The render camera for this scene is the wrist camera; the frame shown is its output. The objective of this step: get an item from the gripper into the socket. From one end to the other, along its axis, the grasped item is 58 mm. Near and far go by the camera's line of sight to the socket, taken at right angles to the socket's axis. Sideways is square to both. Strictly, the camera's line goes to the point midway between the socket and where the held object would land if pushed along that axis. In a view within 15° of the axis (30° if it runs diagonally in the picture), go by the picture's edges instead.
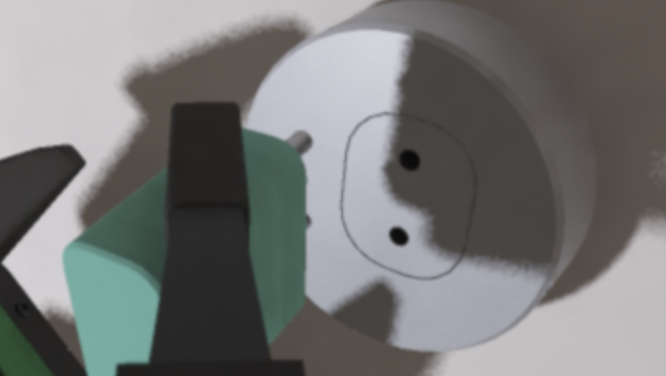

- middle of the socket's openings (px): (403, 199)
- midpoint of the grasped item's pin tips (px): (303, 180)
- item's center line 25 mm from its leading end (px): (237, 244)
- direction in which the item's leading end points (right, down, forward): [0.56, -0.55, 0.62]
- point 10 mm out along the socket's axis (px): (381, 218)
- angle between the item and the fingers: 36°
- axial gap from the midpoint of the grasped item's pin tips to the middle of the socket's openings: 20.7 mm
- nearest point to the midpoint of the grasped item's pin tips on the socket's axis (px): (355, 240)
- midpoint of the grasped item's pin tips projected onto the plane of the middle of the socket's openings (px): (355, 144)
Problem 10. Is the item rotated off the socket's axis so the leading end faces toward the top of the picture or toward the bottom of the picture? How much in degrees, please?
up, 6°
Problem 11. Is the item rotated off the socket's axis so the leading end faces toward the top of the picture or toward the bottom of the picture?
up
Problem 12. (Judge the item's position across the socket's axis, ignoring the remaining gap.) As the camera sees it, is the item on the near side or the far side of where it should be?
the far side
